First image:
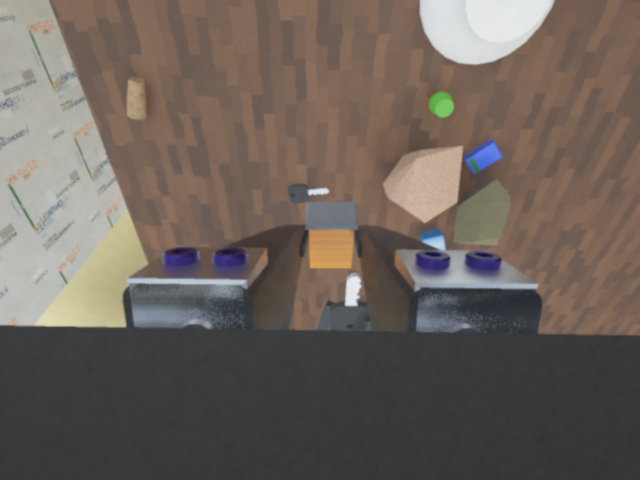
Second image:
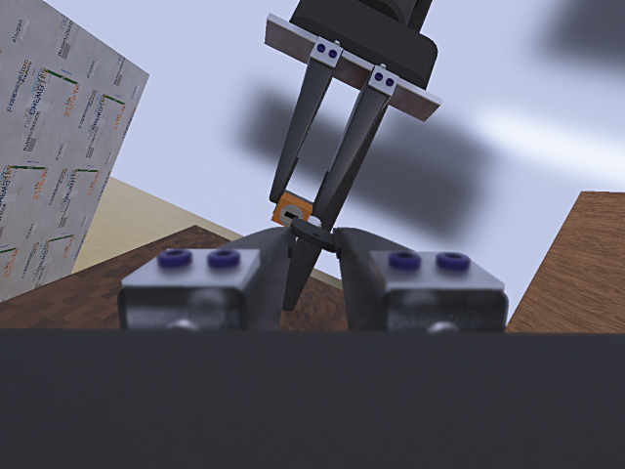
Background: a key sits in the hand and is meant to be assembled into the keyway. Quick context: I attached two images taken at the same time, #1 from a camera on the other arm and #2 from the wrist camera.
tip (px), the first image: x=354, y=274
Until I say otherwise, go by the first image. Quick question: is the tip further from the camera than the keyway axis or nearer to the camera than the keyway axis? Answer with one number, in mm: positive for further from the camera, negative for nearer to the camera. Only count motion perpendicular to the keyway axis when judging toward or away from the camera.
-4.2
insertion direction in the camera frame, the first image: [0.01, -0.73, -0.68]
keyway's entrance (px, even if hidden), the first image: x=330, y=256
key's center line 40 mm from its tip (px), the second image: x=314, y=237
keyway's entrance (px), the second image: x=291, y=216
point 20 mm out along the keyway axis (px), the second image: x=288, y=223
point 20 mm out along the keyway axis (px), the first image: x=329, y=283
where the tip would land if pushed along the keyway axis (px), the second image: x=314, y=216
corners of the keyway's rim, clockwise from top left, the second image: x=286, y=210, x=298, y=216, x=296, y=221, x=283, y=215
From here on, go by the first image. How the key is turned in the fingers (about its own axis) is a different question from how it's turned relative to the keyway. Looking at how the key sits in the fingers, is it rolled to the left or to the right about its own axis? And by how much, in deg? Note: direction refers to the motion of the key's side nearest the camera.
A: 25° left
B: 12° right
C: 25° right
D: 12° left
C
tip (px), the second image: x=314, y=219
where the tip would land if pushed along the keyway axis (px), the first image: x=355, y=265
